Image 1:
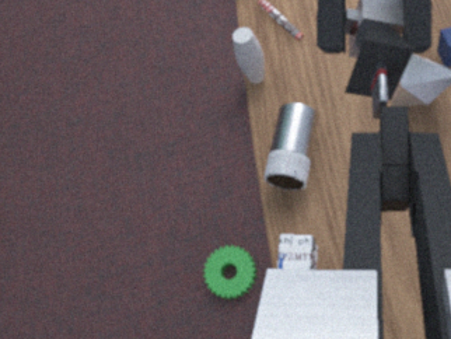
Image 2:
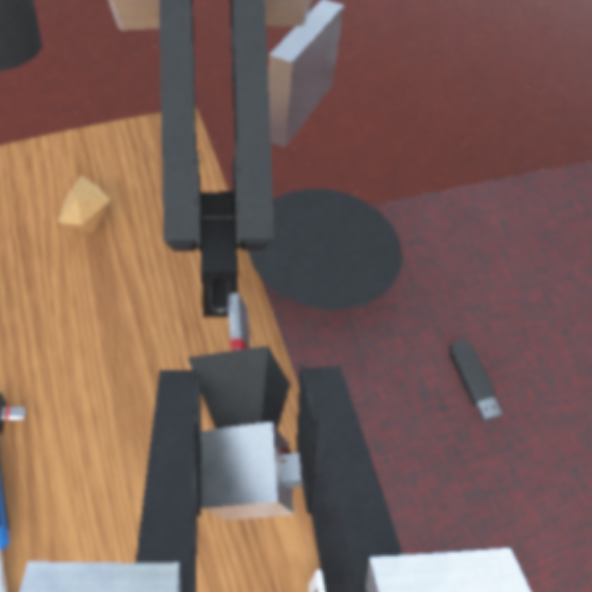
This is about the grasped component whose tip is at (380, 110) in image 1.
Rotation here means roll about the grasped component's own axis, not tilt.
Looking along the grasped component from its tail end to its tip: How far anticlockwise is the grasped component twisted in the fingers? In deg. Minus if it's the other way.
15.6
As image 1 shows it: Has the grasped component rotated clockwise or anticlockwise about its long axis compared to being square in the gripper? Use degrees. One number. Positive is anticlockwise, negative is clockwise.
-15.6
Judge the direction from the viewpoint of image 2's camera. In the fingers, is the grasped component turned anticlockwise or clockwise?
anticlockwise
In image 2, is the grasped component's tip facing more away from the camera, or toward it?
away
